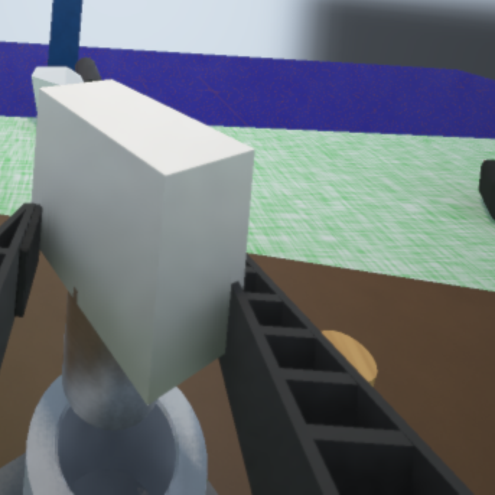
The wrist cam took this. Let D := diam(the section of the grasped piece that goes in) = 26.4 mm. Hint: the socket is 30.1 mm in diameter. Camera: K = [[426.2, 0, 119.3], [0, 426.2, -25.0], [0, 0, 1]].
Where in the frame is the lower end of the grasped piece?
[111, 378]
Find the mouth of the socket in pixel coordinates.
[117, 438]
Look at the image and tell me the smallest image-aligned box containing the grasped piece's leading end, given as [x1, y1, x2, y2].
[64, 337, 158, 430]
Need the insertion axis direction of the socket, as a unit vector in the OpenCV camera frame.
[-0.08, 1.00, 0.03]
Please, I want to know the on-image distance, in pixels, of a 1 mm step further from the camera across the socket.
4.4
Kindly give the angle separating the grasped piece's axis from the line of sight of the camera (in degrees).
45°
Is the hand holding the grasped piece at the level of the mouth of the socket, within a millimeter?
No
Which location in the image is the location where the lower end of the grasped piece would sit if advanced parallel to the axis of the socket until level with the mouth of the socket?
[108, 417]
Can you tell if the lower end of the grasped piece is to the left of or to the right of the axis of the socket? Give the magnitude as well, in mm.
Left, 2.8 mm
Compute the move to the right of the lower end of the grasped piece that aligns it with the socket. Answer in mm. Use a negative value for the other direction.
2.8
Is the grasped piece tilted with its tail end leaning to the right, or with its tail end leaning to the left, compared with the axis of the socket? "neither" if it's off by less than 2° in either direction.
neither
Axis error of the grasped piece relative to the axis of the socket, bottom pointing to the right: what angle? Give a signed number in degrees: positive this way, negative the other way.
0
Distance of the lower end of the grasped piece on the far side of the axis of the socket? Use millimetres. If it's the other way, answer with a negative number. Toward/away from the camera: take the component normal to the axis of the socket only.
4.8
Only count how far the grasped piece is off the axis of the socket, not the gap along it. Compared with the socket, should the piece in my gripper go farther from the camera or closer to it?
It should go closer to the camera.
